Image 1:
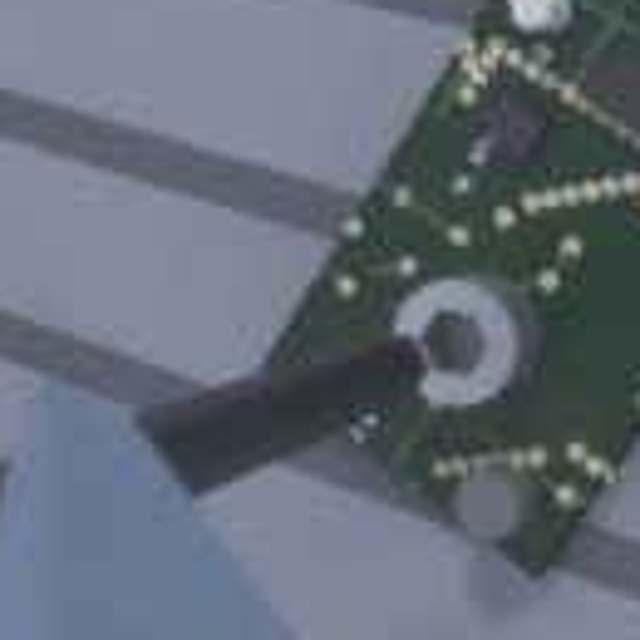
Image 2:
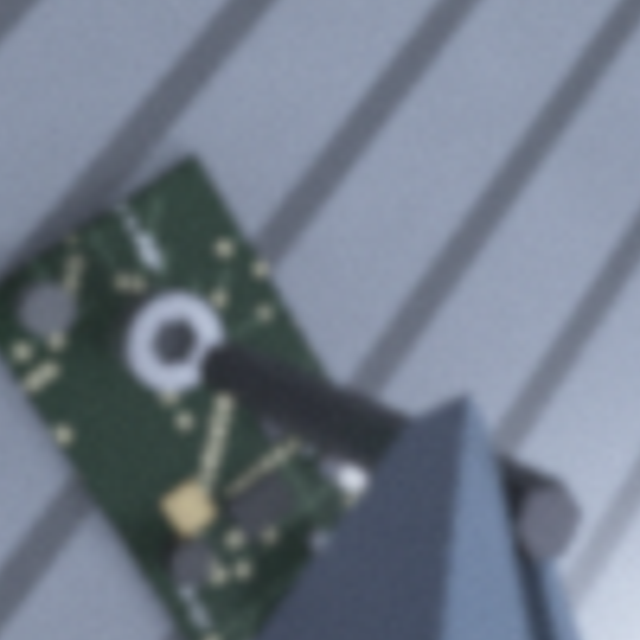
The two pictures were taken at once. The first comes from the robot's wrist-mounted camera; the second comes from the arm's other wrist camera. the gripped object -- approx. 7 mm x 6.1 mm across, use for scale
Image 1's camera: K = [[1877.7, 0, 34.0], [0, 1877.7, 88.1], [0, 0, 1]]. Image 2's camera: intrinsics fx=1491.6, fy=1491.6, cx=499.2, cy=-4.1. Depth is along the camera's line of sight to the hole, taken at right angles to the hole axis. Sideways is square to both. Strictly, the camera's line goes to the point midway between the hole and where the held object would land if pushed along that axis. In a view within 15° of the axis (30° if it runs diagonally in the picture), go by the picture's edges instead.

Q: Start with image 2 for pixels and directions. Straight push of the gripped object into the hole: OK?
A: Yes. It's lined up and straight, so slide it straight in.
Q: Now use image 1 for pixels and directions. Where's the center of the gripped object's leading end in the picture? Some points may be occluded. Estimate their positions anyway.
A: (395, 364)
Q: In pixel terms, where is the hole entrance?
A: (453, 342)
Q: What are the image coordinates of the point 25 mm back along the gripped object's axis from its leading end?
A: (296, 404)
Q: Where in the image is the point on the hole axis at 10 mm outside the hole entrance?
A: (423, 354)
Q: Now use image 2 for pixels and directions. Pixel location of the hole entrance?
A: (175, 342)
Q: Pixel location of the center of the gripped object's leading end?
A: (220, 364)
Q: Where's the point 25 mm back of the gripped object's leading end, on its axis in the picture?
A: (292, 398)
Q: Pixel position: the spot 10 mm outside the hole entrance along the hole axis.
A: (197, 353)
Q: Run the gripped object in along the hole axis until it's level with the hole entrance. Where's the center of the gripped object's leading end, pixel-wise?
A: (176, 342)
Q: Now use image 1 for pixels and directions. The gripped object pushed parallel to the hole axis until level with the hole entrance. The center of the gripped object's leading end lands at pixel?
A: (454, 341)
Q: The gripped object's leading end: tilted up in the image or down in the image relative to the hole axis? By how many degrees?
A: 0°
